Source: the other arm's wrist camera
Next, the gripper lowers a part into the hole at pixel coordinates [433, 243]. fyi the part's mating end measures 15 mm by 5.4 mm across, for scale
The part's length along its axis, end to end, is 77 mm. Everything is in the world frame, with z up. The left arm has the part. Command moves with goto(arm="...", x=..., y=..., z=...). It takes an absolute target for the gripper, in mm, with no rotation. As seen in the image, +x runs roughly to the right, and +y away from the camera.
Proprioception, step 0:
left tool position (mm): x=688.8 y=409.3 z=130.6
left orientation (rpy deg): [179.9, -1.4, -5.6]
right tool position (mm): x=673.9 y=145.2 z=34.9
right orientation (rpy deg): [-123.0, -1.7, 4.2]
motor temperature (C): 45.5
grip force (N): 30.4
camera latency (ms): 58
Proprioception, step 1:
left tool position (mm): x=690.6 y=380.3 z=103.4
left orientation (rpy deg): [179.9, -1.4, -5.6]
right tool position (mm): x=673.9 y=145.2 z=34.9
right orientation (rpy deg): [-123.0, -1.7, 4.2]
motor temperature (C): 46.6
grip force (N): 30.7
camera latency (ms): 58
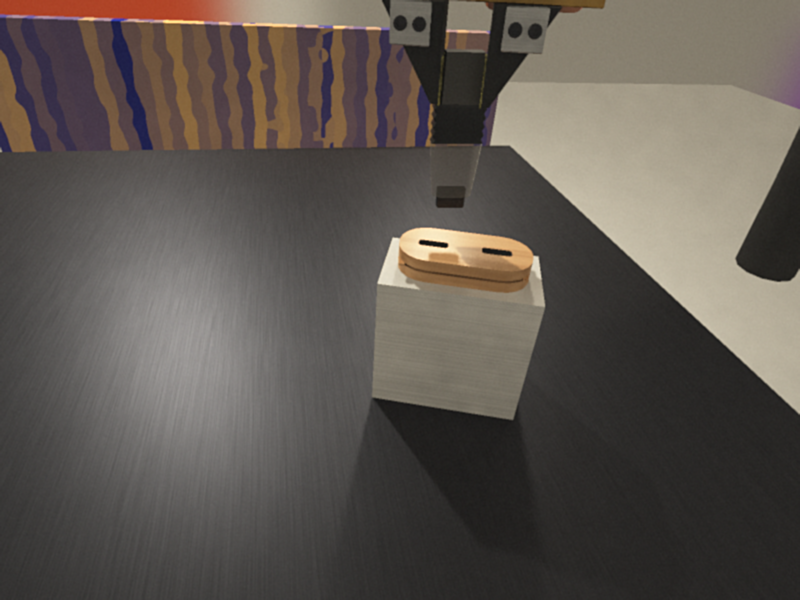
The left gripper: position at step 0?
x=688.8 y=409.3 z=130.6
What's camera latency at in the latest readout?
58 ms
